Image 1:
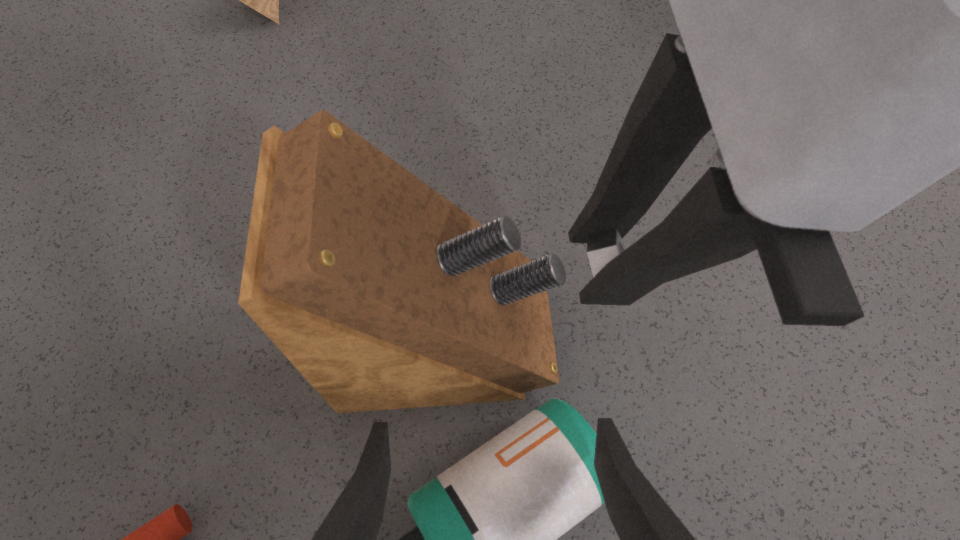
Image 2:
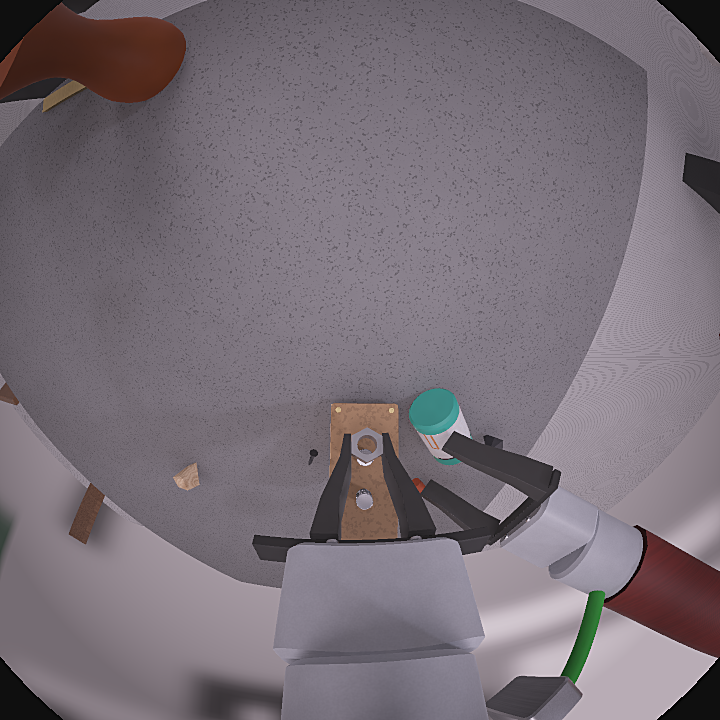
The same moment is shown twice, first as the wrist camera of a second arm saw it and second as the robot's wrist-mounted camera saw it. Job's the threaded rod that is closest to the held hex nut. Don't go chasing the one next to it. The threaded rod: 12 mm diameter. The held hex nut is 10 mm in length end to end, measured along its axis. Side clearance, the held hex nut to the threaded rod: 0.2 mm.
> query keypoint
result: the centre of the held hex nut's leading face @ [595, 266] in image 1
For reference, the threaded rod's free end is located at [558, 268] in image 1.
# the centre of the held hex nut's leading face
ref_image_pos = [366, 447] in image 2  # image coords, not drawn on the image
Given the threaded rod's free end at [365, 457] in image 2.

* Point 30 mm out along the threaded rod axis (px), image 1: [640, 238]
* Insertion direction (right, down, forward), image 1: [-0.82, 0.32, 0.48]
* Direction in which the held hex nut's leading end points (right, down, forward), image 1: [-0.90, 0.23, 0.37]
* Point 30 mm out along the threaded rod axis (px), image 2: [366, 459]
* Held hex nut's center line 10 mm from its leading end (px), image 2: [367, 444]
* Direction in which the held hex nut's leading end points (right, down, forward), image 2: [-0.05, 0.45, 0.89]
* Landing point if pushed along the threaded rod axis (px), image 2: [365, 447]
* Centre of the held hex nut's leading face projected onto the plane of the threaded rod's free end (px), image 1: [568, 275]
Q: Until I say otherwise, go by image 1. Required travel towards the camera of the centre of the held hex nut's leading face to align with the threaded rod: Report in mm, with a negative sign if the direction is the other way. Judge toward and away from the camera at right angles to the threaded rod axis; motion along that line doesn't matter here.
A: 6.1
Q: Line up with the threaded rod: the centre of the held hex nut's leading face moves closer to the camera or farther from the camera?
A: Closer
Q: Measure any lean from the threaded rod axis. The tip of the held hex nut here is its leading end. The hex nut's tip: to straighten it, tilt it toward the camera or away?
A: Away, by 7°.
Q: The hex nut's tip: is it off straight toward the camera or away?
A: Toward, by 7°.
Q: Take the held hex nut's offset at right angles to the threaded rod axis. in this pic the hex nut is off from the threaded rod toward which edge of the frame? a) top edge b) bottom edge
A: b
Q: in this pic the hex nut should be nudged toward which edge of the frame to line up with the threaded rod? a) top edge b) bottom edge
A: a
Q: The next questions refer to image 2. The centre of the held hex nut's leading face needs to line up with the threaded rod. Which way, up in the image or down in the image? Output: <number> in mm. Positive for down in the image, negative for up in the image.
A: 7.0
